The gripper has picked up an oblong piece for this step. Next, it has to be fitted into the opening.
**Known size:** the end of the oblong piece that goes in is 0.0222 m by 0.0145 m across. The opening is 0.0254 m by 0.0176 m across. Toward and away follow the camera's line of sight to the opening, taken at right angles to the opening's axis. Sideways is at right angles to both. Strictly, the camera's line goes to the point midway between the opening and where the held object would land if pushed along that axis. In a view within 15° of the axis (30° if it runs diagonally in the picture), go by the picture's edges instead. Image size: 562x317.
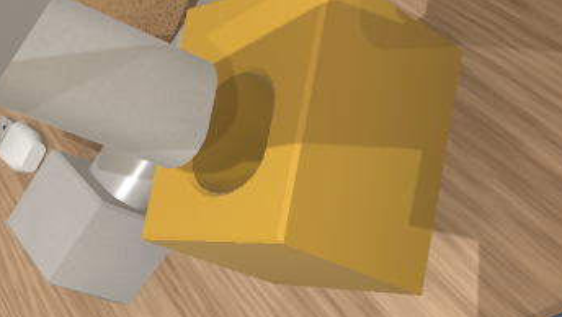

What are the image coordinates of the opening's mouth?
(228, 131)
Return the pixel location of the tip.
(186, 114)
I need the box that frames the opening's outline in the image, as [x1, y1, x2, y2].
[189, 70, 270, 191]
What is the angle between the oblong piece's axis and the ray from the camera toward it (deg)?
52 degrees
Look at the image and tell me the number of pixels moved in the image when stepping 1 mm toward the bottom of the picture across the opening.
5.2
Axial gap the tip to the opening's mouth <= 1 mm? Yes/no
no
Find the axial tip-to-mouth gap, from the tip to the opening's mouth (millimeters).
11 mm
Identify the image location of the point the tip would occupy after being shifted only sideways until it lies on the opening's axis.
(191, 114)
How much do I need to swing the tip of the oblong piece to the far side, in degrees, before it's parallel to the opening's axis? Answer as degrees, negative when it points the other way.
4
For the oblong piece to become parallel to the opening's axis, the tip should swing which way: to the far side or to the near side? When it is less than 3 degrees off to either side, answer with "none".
far side
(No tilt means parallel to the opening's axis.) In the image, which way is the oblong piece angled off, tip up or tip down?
Tip up
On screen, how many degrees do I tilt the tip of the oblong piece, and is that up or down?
2°, down
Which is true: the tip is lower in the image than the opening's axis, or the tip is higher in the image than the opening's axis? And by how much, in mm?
0 mm
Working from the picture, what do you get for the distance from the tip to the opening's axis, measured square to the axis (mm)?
1 mm
